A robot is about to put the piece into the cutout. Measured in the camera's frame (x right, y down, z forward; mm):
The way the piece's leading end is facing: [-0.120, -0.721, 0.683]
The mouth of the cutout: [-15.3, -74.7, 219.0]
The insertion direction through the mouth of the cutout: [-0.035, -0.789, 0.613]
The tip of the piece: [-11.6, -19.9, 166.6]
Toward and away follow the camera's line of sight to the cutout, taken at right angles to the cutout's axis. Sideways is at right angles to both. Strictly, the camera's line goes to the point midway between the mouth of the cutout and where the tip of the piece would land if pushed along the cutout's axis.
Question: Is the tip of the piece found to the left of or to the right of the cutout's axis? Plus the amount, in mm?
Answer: 0.5 mm right
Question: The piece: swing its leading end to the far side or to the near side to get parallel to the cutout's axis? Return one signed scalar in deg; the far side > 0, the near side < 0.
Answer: -6
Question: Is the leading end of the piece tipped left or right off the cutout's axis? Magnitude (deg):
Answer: 5° left
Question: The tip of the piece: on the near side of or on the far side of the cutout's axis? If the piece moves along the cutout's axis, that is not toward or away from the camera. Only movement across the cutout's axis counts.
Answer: near side
